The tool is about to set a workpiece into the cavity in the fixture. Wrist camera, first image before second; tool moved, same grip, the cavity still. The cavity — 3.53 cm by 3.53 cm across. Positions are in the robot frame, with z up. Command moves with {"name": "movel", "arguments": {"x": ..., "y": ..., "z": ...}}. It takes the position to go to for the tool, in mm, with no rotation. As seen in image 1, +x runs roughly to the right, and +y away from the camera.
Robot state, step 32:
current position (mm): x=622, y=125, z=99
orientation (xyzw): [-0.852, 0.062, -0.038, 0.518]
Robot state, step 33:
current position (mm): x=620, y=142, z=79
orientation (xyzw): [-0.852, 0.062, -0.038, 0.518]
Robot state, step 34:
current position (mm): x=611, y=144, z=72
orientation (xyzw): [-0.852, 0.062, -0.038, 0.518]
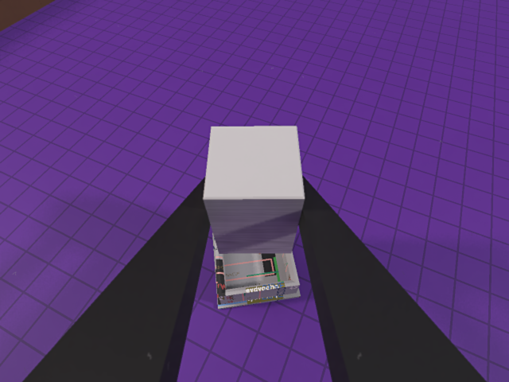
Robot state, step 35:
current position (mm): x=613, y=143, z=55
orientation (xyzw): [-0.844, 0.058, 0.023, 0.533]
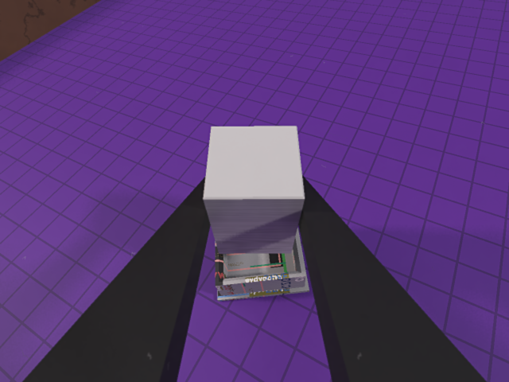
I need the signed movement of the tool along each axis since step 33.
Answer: x=-7, y=1, z=-24
